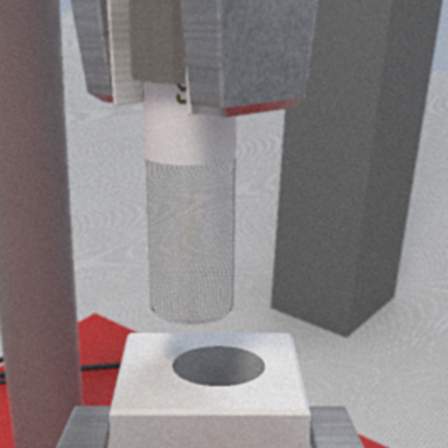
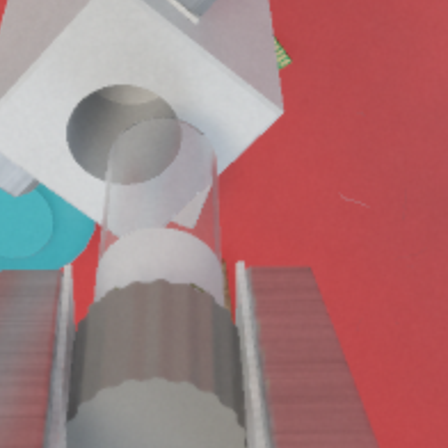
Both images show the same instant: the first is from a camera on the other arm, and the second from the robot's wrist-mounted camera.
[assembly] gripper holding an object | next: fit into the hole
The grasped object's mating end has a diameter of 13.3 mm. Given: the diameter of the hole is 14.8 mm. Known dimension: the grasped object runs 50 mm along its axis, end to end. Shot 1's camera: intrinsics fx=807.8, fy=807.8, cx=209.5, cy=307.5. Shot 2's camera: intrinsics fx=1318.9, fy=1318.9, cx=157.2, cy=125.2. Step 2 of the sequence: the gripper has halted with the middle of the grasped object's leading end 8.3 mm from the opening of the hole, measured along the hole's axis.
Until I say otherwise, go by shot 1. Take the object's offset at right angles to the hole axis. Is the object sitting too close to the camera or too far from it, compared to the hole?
Too far
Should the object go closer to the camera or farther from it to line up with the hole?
Closer
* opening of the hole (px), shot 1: [218, 365]
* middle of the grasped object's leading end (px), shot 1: [192, 309]
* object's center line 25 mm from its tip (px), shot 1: [190, 152]
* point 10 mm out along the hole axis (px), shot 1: [219, 306]
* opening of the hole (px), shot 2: [123, 135]
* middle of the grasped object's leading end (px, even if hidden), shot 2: [162, 161]
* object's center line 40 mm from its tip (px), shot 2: [156, 377]
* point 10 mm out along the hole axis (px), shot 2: [120, 176]
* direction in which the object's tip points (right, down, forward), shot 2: [0.02, -0.49, 0.87]
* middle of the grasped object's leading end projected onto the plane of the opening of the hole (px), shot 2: [163, 127]
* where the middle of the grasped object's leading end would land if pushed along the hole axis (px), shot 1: [192, 357]
